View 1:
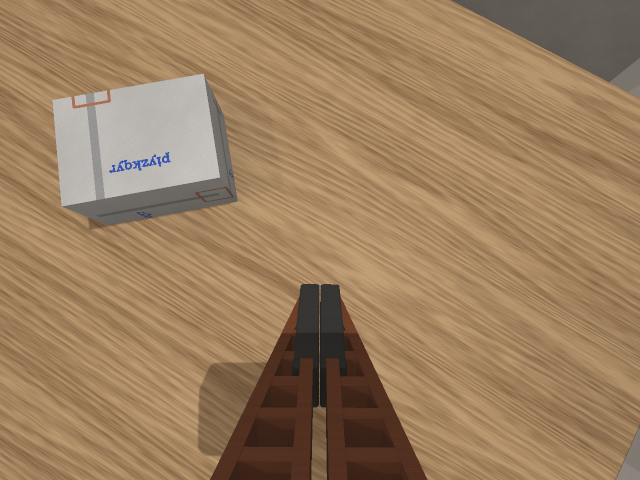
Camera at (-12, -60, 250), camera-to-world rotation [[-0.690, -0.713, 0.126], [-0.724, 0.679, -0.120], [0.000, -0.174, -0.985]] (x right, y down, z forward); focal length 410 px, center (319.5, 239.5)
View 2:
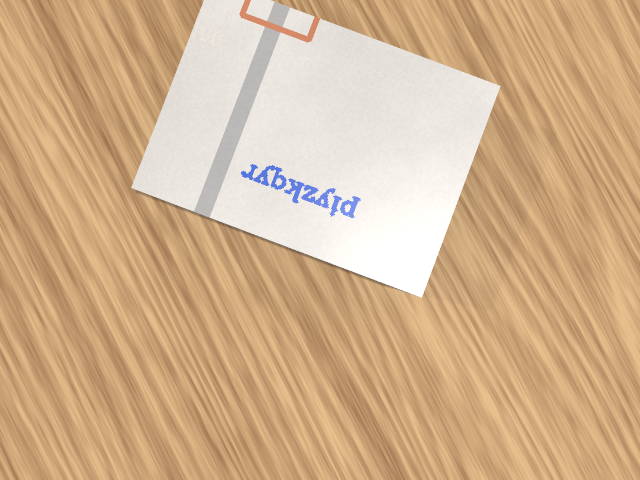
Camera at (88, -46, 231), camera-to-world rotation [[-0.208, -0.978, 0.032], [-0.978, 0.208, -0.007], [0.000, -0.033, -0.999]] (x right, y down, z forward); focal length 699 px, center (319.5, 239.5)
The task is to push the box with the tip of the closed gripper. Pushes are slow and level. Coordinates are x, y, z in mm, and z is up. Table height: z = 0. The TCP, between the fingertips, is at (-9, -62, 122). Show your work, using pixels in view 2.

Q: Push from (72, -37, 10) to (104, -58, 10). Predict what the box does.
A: Center of mass: (316, 150)
Path: (303, 319) to (346, 207)
Looking along the push, its line passes 14 mm right of the center of mass.
Pushing on the right turns it counterclockwise.
Answer: It slides, and turns counterclockwise by about 15° (seen from above).
